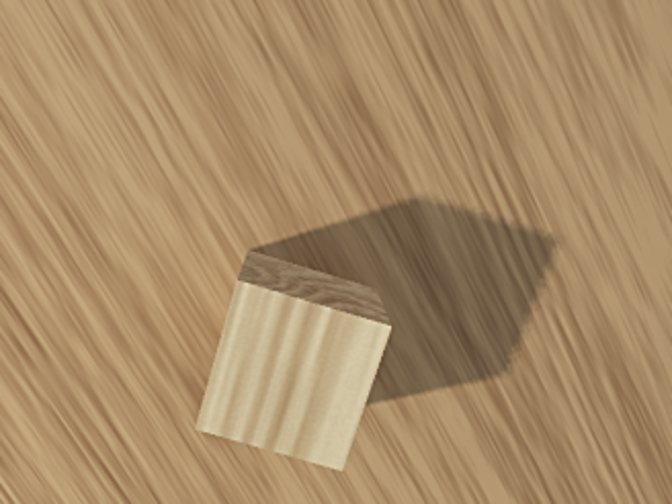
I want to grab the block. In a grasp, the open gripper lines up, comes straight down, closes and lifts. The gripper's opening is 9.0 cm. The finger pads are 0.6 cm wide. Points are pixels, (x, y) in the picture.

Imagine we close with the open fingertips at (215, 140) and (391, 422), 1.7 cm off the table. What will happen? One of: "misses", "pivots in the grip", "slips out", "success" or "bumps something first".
slips out
